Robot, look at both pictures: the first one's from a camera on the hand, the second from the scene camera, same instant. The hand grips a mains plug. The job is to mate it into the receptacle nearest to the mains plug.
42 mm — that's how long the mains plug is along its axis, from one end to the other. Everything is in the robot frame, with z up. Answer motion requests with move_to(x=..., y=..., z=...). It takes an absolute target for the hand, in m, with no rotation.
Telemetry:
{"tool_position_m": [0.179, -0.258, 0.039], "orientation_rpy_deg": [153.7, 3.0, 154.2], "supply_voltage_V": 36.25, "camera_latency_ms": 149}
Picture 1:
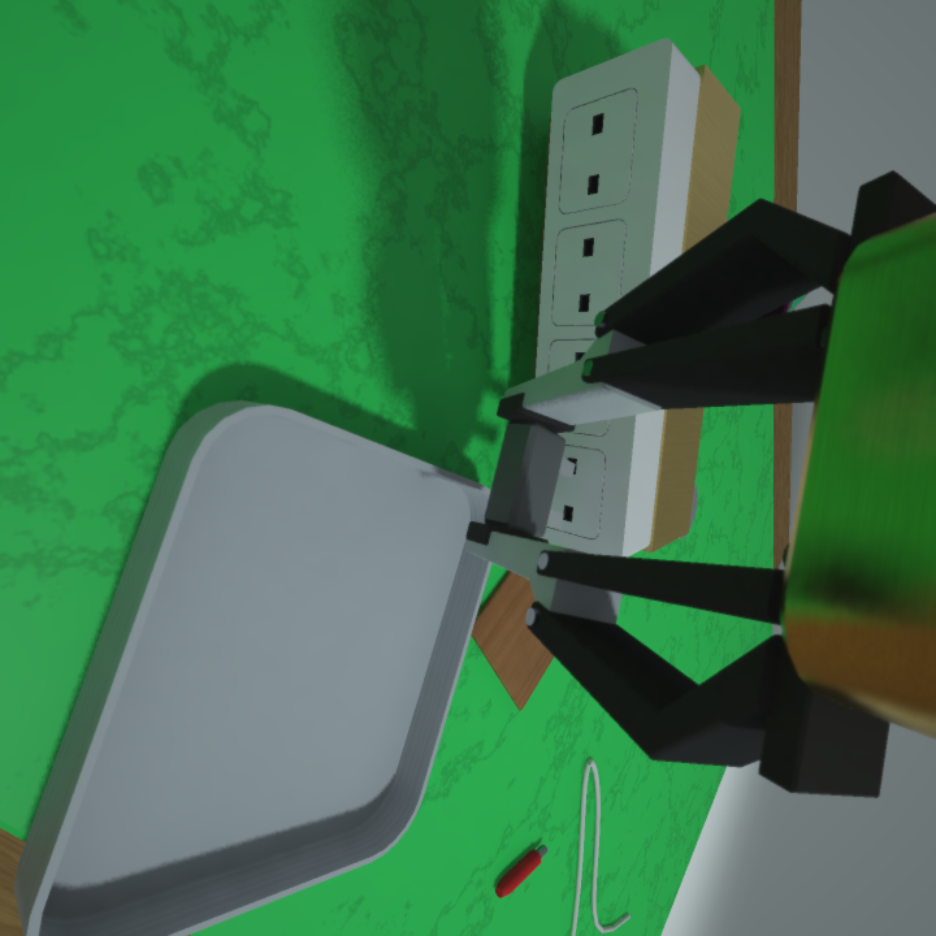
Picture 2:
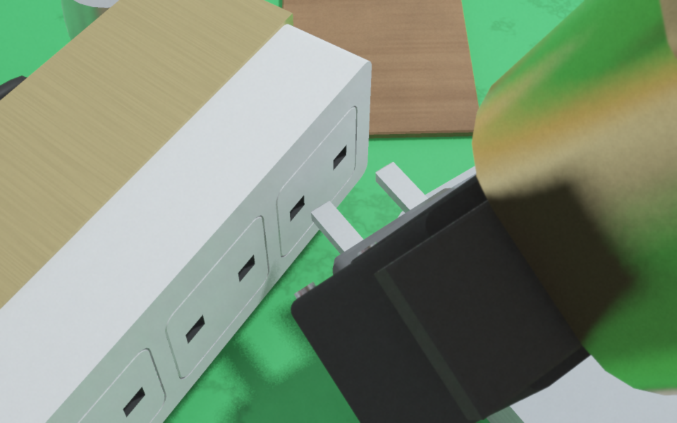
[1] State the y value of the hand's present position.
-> -0.258 m
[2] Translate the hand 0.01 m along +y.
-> move_to(x=0.179, y=-0.248, z=0.039)
